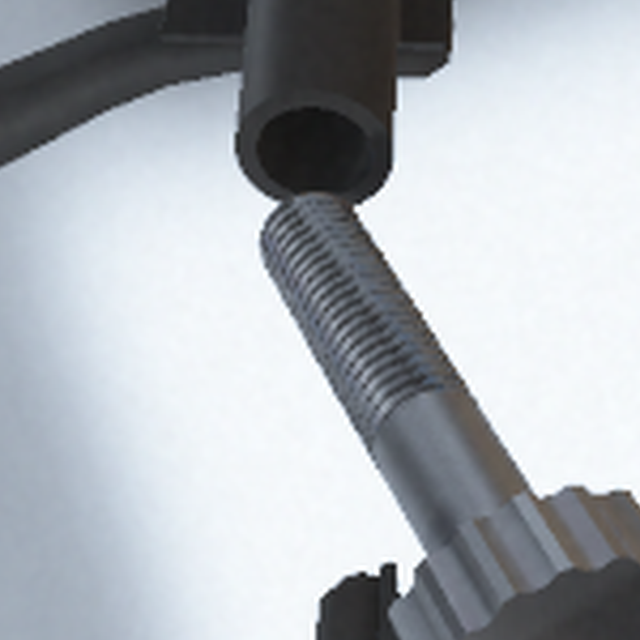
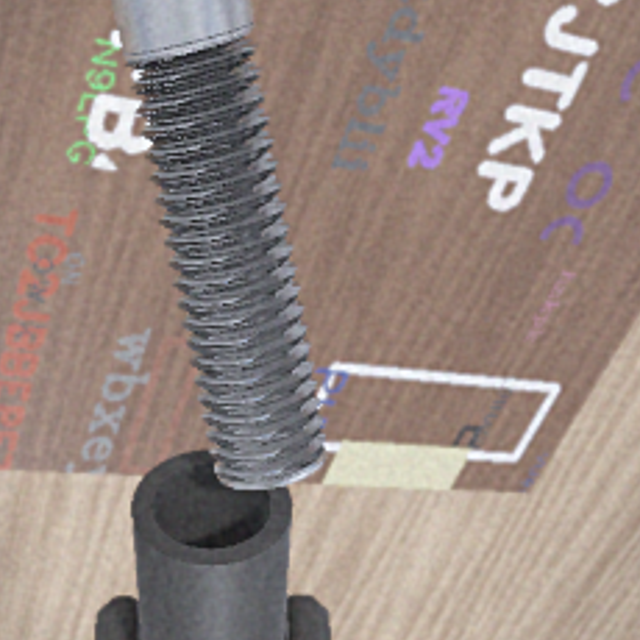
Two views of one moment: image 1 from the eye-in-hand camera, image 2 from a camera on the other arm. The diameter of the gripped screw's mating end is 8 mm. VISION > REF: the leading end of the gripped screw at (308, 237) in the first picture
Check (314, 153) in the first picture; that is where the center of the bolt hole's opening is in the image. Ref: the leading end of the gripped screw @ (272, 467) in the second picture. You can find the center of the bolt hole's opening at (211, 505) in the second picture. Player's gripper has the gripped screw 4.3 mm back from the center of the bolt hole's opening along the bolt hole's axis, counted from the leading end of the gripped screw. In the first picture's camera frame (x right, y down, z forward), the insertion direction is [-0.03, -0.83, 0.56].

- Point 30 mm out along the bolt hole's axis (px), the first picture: (293, 471)
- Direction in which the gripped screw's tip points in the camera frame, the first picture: [-0.39, -0.64, 0.66]
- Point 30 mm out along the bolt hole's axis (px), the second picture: (208, 97)
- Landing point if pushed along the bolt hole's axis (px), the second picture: (270, 511)
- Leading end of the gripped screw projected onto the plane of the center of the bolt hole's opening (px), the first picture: (311, 196)

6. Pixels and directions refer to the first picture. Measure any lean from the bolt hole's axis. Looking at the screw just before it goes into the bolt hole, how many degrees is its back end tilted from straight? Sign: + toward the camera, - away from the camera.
+15°

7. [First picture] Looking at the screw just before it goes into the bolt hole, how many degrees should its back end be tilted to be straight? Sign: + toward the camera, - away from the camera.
-15°

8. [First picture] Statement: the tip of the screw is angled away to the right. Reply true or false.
false

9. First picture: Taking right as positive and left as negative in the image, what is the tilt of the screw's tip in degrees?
-19°

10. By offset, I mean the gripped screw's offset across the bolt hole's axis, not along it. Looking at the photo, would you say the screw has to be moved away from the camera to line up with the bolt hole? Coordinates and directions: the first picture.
No

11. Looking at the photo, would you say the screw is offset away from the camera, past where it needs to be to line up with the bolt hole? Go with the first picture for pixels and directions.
Yes

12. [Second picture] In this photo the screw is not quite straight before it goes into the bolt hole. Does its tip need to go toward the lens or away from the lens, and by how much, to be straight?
Away from the lens, 21°

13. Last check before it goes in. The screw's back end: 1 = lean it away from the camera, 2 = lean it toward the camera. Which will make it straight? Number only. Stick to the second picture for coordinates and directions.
2
